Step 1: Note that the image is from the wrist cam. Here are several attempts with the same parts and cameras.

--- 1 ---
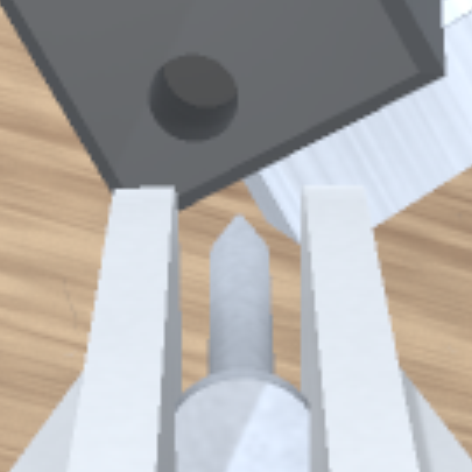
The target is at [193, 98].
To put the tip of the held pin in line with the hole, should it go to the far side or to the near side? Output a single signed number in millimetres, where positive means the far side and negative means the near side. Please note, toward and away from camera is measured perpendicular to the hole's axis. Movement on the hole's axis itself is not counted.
-1
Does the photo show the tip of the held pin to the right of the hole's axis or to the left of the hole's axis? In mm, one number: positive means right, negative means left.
5
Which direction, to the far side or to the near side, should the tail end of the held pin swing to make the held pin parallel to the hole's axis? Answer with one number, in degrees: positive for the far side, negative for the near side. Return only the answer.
-5
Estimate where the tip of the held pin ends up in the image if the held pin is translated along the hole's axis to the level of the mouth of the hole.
[259, 136]
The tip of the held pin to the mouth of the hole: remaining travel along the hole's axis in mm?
17 mm

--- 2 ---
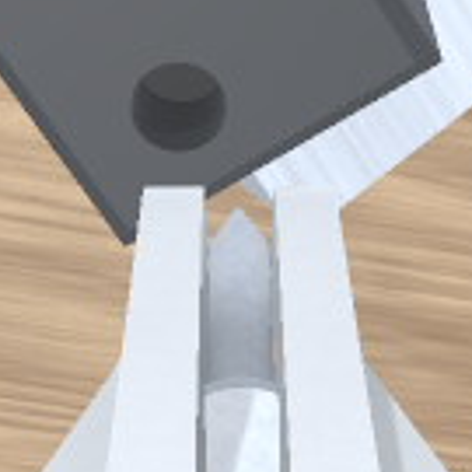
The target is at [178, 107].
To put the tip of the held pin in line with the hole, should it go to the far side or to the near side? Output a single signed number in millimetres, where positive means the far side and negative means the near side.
-3
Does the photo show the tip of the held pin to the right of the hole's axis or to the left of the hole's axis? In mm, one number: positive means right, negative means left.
4
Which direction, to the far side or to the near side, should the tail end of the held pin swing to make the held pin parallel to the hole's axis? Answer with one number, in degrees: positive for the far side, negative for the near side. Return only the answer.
-2
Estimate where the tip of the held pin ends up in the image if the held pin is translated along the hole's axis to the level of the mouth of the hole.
[237, 147]
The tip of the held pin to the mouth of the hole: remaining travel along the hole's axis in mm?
10 mm

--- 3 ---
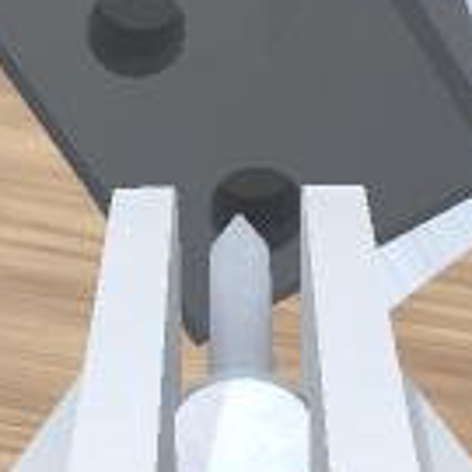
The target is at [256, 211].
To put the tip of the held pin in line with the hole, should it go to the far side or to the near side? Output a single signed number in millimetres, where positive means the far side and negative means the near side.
3
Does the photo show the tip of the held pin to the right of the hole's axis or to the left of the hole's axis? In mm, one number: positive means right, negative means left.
-1
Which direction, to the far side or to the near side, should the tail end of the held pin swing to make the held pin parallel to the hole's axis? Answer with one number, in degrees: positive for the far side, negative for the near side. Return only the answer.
0
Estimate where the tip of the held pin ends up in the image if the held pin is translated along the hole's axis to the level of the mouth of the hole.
[238, 173]
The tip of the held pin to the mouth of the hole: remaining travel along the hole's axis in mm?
7 mm

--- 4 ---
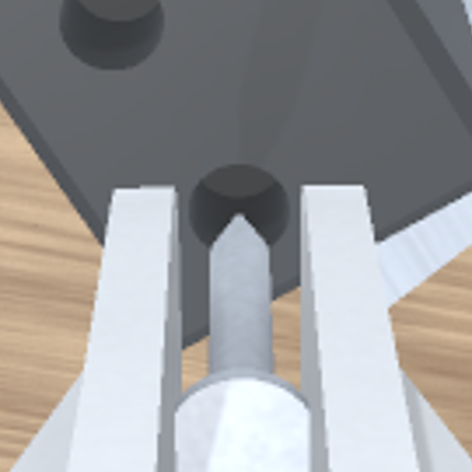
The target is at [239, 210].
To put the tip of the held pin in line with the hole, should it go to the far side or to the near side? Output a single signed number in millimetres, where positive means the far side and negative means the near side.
0
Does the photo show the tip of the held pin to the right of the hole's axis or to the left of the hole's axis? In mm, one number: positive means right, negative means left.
0
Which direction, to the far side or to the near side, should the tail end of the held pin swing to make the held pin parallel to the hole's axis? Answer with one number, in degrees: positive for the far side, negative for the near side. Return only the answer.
0
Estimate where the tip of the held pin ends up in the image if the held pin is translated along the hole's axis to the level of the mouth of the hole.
[239, 210]
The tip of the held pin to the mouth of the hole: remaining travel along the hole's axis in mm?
1 mm

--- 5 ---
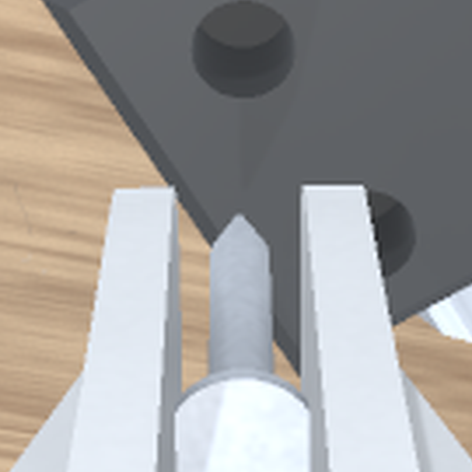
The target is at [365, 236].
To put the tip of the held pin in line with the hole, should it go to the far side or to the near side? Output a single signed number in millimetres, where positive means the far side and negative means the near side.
3
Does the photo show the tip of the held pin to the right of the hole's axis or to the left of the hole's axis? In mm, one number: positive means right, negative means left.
-8
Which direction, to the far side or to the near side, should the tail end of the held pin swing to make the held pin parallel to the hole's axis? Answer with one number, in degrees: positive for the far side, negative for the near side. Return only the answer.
0
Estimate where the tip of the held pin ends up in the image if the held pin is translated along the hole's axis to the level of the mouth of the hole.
[239, 209]
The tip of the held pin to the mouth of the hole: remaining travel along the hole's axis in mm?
1 mm

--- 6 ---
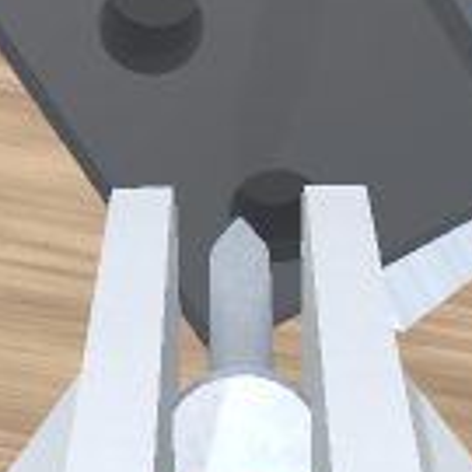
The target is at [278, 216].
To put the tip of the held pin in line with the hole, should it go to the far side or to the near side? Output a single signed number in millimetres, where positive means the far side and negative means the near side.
0
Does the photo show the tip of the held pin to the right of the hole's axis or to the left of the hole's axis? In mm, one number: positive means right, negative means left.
-2
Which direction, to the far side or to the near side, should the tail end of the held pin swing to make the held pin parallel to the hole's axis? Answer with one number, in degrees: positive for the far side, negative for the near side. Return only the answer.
0
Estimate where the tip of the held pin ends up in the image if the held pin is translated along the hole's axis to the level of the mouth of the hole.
[239, 218]
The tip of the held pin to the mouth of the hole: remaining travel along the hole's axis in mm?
0 mm
